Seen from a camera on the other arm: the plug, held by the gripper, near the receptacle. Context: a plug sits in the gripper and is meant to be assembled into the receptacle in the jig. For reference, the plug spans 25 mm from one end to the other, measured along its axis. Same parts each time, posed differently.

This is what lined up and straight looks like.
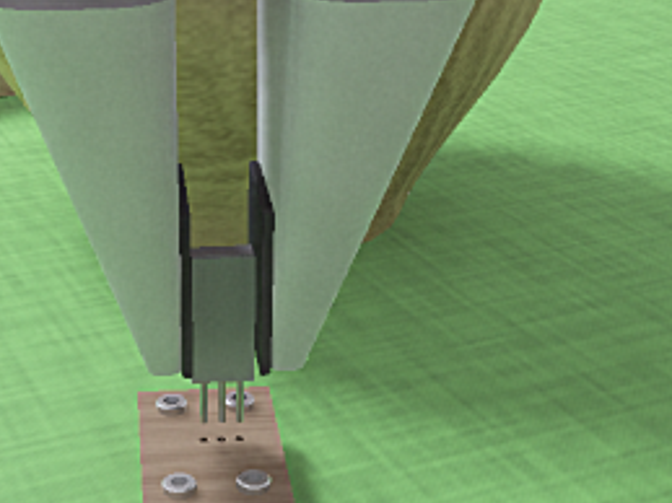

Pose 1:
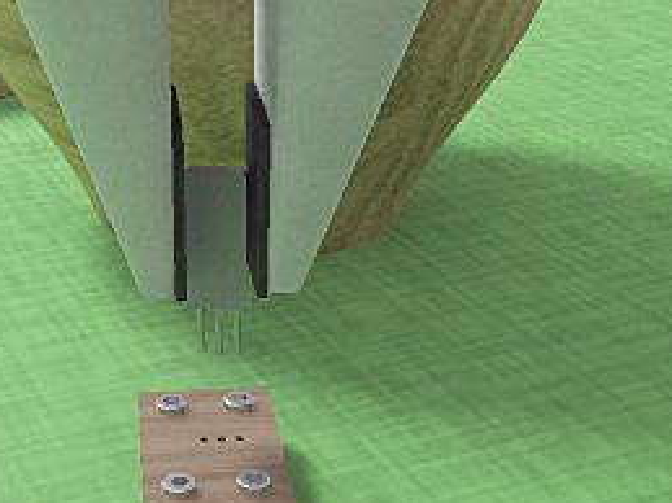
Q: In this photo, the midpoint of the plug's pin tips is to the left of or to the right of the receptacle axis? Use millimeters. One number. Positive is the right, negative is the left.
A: -0.2
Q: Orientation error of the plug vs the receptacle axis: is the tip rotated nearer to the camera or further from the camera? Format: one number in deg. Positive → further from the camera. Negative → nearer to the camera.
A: -4
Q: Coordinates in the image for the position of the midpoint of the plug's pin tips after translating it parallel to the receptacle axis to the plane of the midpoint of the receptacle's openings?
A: (220, 422)

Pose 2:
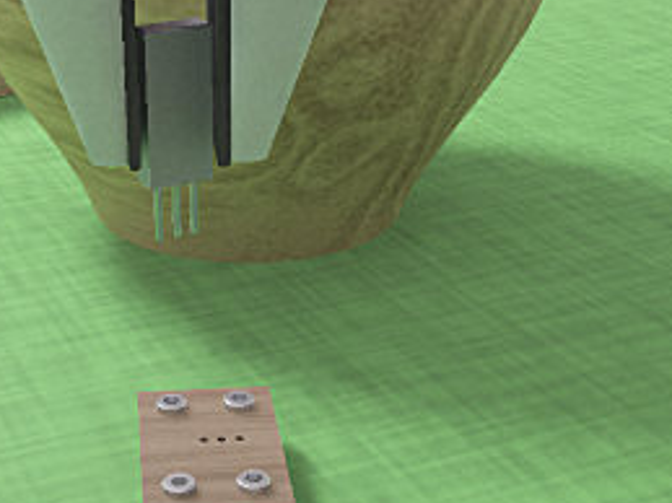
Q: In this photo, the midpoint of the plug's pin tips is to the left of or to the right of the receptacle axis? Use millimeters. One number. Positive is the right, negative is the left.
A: -5.6
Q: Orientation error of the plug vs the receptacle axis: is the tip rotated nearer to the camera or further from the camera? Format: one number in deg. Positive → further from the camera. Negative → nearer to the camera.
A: 0
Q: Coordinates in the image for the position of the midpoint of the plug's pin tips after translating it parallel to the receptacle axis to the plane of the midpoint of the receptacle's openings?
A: (182, 435)

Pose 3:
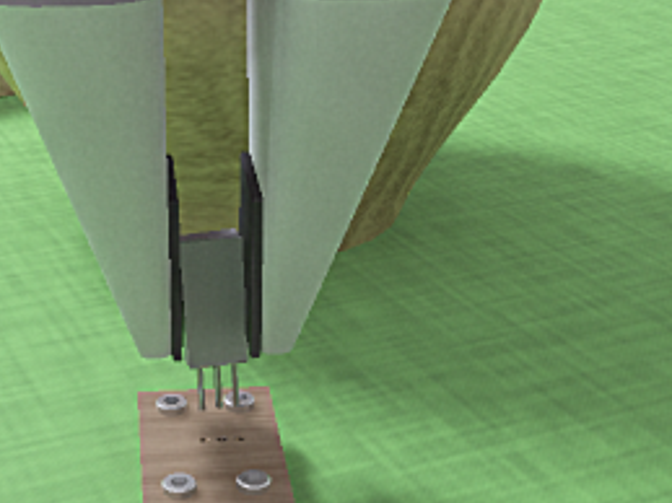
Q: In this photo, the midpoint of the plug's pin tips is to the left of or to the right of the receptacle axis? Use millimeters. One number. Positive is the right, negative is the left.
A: -0.4
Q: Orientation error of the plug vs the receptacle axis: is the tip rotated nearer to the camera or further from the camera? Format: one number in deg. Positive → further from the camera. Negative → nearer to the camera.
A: -6
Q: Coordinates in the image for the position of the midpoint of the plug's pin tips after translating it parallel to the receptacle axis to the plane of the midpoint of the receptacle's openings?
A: (219, 417)

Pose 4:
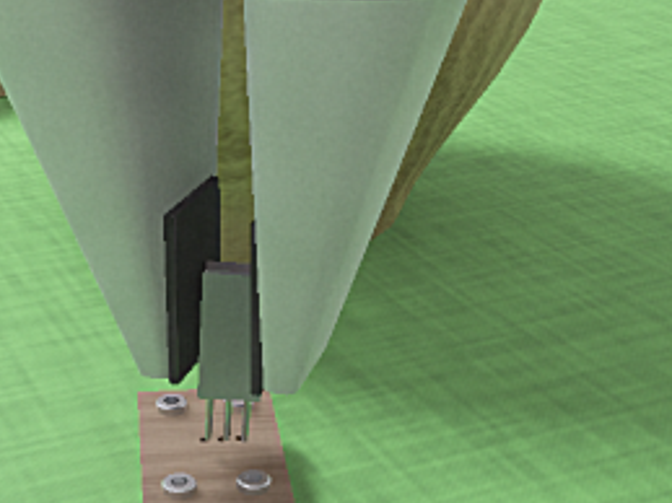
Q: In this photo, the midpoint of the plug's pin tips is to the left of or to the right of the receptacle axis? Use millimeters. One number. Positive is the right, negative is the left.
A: 0.6
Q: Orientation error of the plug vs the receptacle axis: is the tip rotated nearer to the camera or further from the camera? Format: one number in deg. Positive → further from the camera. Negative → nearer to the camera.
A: 0
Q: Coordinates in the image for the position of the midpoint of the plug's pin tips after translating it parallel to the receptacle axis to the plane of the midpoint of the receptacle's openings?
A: (226, 453)

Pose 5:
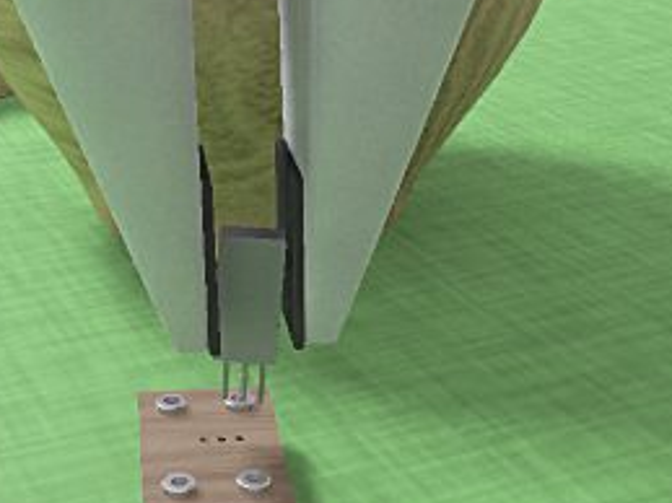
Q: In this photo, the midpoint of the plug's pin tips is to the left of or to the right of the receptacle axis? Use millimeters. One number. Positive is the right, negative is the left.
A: 2.9
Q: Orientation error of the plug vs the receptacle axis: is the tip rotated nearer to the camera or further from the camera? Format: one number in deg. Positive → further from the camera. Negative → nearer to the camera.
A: 4
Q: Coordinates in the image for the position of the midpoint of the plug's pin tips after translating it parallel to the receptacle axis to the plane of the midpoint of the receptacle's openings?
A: (242, 433)

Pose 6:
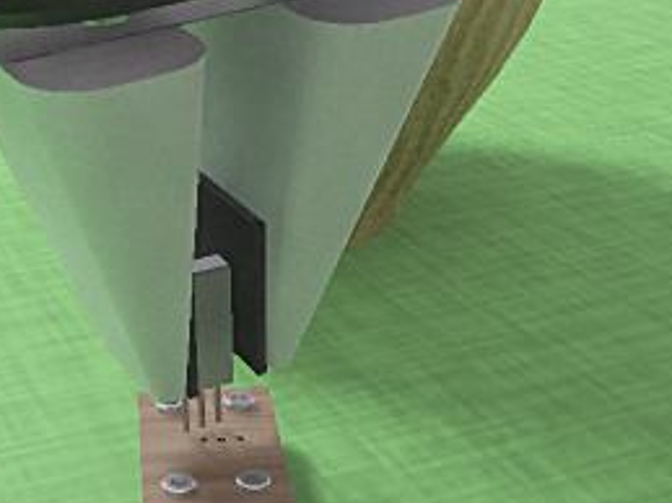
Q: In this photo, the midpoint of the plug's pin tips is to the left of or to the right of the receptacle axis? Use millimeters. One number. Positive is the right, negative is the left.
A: -2.8
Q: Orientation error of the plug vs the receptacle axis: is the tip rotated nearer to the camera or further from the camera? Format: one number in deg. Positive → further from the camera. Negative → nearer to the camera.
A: 5
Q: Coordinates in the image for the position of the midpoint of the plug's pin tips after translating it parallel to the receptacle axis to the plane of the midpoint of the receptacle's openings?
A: (202, 432)

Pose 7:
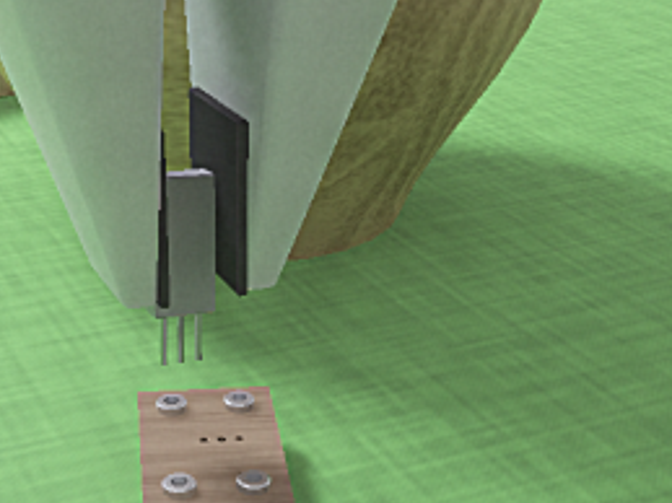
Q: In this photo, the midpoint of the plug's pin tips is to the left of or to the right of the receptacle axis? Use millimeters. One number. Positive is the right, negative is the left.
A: -5.6
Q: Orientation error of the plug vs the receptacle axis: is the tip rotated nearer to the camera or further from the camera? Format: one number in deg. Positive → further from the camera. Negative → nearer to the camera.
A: -8
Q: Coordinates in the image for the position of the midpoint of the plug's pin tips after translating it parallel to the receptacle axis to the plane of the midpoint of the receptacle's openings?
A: (183, 431)
